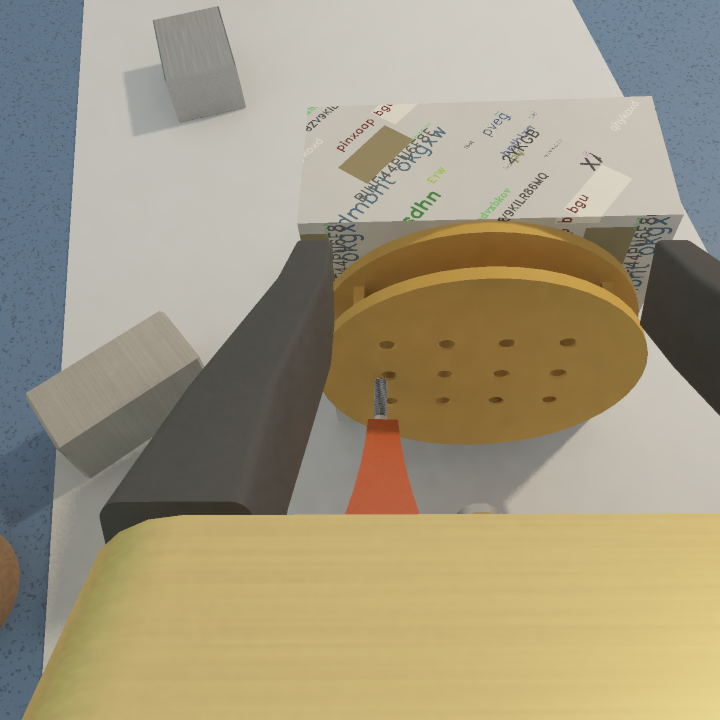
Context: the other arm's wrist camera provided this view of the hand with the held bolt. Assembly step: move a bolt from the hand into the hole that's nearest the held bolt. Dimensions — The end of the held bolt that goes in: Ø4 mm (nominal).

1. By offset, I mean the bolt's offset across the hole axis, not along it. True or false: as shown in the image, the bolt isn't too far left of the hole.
False
